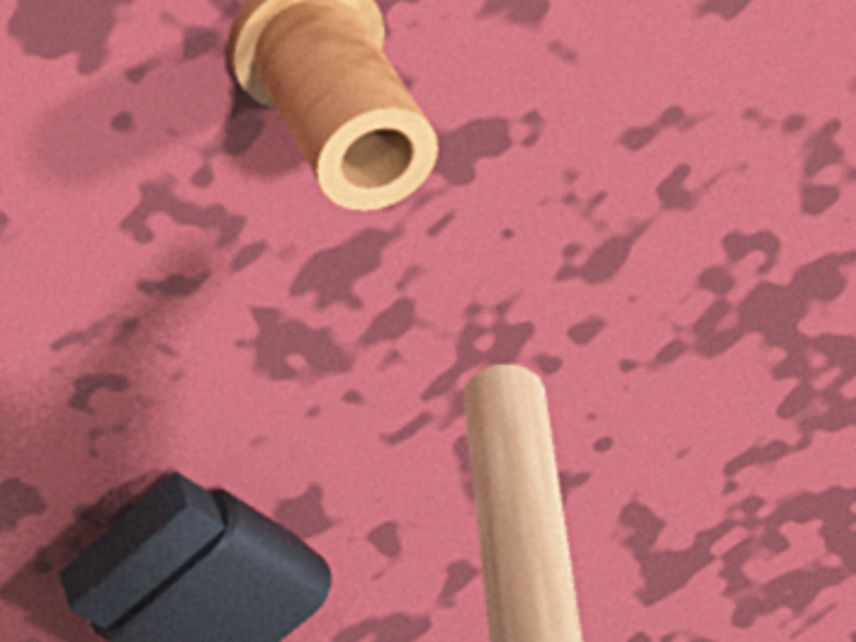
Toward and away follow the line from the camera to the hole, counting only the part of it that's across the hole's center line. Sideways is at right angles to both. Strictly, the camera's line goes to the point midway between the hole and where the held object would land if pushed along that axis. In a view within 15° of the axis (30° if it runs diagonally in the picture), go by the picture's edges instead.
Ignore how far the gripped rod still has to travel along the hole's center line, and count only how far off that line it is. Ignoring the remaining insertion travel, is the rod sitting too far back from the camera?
No.
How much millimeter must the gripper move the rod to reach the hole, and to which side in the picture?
1 mm to the right
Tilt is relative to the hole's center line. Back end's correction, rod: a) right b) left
a
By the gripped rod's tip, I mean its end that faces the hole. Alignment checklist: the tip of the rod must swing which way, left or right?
left
